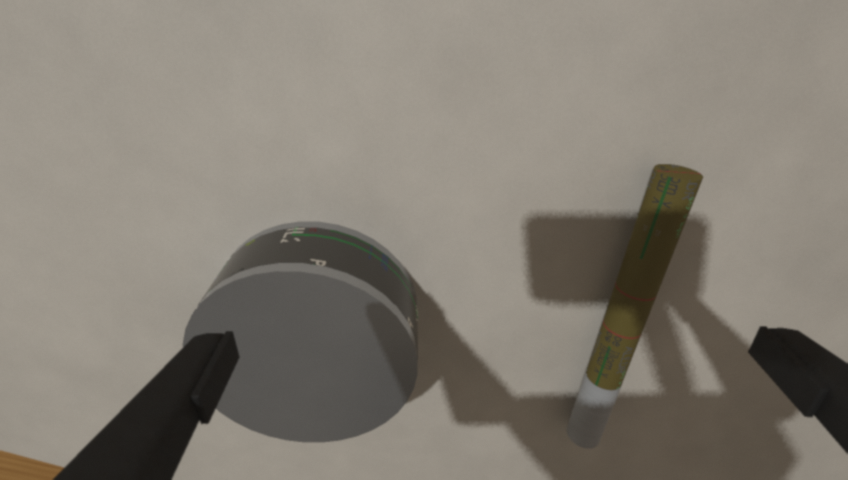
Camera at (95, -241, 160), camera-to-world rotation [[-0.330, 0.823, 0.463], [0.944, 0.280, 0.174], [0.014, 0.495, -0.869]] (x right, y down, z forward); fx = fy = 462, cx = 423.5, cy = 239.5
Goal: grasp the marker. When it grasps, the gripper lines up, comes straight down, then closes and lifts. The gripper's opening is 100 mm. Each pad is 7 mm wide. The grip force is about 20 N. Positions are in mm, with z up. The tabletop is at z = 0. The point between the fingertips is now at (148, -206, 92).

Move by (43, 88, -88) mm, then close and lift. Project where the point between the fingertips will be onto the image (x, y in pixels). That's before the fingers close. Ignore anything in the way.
(613, 322)

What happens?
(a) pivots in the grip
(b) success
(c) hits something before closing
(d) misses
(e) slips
b
